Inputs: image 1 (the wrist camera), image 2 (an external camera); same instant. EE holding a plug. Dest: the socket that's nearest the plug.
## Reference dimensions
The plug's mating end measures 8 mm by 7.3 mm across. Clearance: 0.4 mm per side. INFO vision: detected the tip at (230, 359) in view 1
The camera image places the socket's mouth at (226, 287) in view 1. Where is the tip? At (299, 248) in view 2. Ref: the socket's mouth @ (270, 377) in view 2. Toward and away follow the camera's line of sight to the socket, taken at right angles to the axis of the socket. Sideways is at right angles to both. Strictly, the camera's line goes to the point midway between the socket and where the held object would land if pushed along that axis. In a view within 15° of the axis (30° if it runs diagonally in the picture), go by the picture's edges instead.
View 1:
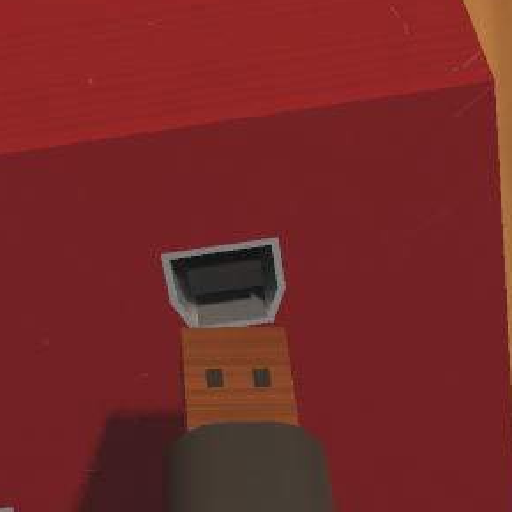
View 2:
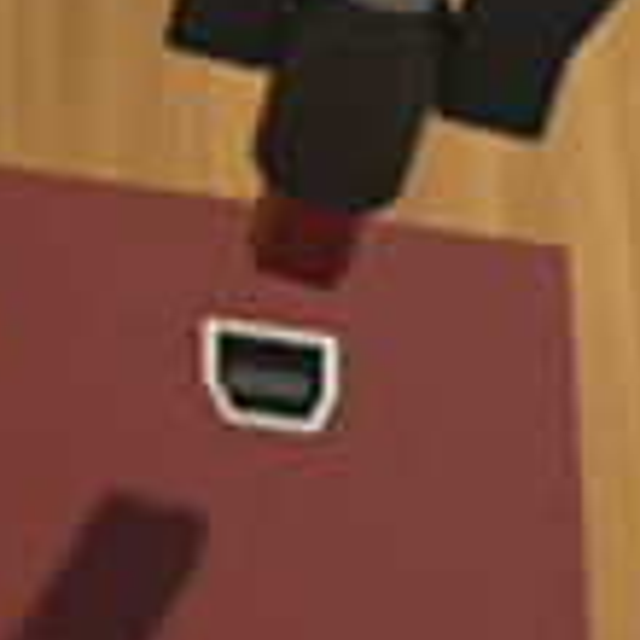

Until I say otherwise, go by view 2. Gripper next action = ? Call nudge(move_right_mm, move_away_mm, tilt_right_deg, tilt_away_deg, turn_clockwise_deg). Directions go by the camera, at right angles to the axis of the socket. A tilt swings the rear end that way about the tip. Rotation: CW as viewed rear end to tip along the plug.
nudge(0.9, -3.2, 0, 0, -10)
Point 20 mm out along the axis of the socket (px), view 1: (245, 465)
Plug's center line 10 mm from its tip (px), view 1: (240, 456)
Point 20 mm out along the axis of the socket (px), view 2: (321, 218)
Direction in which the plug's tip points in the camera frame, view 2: [-0.05, 0.71, 0.70]
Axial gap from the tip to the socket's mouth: 12.1 mm
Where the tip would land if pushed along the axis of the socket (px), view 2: (269, 343)
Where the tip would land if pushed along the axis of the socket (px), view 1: (220, 258)
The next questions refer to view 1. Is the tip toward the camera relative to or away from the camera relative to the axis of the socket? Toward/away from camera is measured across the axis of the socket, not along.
Toward
